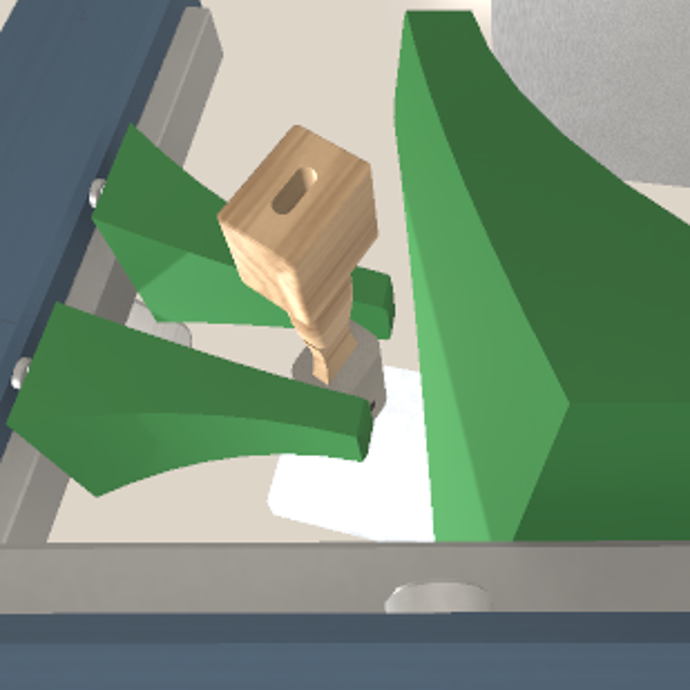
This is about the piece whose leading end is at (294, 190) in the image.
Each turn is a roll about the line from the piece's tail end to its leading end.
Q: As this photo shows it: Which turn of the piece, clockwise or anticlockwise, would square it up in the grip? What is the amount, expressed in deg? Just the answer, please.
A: Anticlockwise, 23°
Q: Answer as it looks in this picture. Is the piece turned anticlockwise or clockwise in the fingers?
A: Clockwise
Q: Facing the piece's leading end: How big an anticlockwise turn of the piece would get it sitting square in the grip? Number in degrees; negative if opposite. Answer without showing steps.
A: 23
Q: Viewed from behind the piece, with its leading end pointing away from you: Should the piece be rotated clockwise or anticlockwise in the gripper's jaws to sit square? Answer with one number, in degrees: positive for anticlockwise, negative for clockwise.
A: -23
